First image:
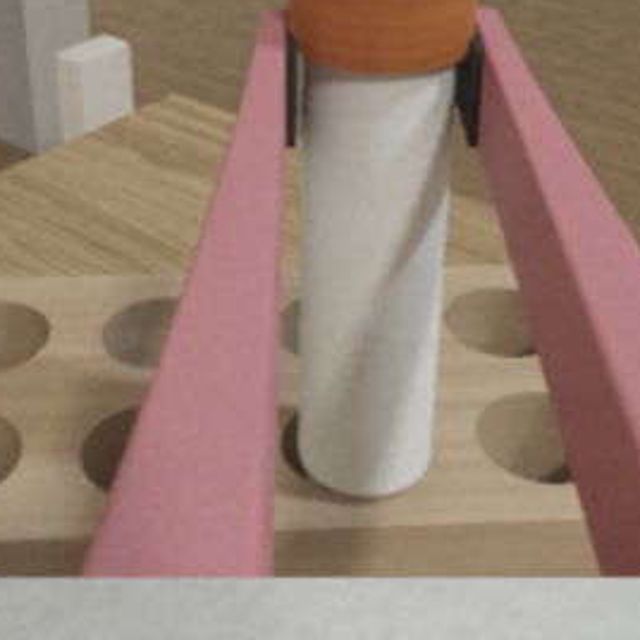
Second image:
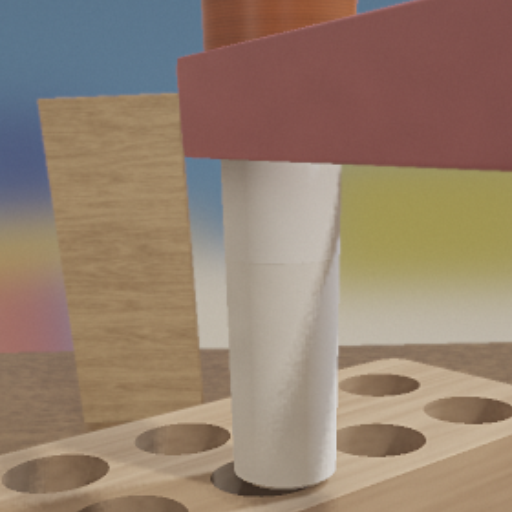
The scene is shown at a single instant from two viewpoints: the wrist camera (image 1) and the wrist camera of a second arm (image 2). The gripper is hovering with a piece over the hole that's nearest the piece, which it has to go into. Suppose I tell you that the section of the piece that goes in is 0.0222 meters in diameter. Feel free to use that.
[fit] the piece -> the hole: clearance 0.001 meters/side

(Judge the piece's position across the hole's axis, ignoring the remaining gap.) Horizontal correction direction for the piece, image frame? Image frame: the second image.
left

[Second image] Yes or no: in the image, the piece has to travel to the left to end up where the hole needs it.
Yes

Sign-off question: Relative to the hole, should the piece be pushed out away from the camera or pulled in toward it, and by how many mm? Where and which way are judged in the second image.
Out away from the camera, 2.5 mm

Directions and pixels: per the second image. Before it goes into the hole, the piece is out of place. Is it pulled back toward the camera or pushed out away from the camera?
Pulled back

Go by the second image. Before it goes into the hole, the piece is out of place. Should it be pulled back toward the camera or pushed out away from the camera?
Pushed out
